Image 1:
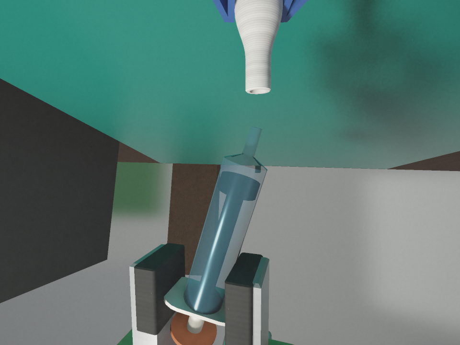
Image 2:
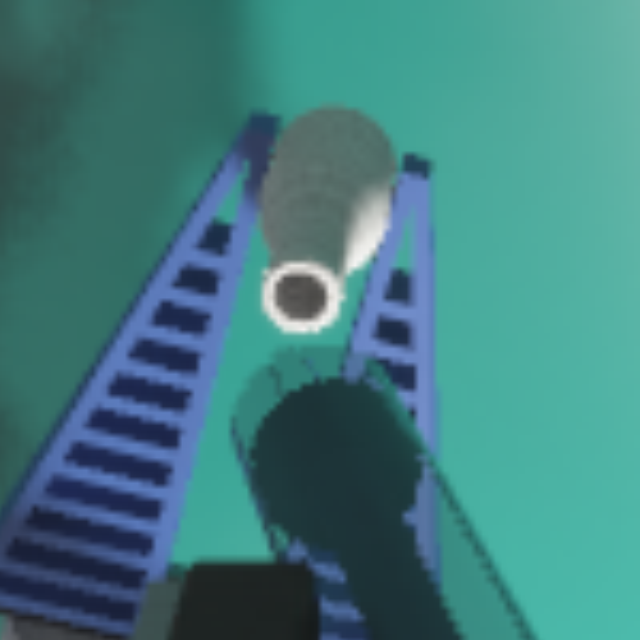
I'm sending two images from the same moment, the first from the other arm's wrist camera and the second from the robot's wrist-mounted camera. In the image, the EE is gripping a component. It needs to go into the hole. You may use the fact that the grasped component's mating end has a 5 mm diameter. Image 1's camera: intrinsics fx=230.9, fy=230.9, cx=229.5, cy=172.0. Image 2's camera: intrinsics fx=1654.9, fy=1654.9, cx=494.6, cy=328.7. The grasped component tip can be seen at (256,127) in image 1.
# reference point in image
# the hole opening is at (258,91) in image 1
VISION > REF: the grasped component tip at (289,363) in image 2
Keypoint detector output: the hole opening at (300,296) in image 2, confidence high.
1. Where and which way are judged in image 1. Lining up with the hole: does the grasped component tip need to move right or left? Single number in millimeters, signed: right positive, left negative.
+0.4
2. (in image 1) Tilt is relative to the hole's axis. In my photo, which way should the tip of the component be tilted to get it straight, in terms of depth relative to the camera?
Away from the camera
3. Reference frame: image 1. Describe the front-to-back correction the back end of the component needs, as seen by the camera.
Leaning toward the camera
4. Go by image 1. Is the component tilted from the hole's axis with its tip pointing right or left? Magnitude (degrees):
Right, 18 deg
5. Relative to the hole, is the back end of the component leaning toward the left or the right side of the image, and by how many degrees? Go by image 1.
Toward the left side, 18 degrees
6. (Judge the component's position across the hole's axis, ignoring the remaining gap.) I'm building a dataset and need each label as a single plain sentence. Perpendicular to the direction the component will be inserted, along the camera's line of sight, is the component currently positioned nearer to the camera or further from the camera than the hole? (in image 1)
It is positioned nearer to the camera.
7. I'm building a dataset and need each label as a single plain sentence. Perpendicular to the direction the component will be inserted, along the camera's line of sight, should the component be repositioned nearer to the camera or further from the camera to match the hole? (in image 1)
It should be repositioned further from the camera.
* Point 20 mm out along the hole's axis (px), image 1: (257,146)
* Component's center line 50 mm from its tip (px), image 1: (219,247)
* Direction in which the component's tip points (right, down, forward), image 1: [0.28, -0.94, -0.19]
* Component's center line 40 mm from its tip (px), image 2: (380,560)
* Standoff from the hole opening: 13.3 mm
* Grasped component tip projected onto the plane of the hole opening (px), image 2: (302,312)
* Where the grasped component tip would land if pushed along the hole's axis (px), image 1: (256,90)
